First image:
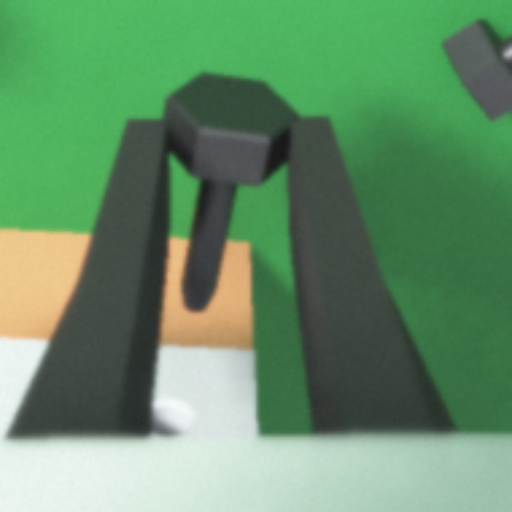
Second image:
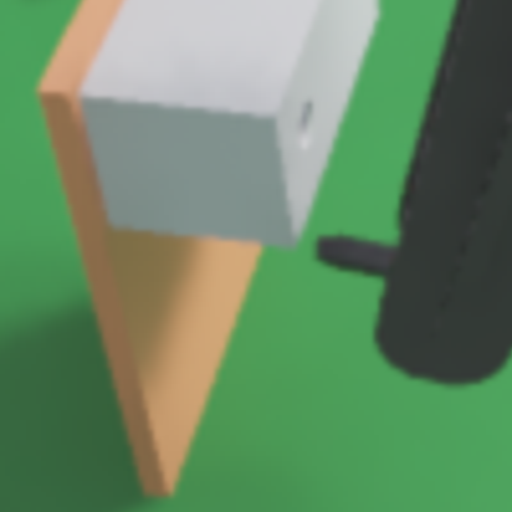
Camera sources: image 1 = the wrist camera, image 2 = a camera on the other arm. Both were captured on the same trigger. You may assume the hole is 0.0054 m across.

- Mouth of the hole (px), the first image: (167, 417)
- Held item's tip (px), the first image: (195, 304)
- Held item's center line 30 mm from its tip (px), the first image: (232, 111)
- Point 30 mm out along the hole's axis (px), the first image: (180, 206)
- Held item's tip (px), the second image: (318, 247)
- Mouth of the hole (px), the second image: (306, 124)
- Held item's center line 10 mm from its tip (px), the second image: (386, 261)
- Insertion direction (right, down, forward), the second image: [-0.98, -0.10, 0.17]
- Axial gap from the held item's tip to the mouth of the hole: 0.3 mm
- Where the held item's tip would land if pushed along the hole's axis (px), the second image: (316, 247)
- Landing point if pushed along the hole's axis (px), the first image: (194, 306)

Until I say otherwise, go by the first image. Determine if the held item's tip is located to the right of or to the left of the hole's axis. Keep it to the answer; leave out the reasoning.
Right

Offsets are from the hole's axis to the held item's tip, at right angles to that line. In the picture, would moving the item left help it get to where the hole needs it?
Yes

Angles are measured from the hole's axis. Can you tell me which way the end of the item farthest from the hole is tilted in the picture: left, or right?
Right

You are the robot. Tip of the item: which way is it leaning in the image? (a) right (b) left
b

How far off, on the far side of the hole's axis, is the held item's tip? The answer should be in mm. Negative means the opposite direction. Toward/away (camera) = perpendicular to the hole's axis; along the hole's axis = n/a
21.1

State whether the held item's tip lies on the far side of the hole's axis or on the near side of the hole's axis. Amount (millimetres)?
Far side, 21.1 mm
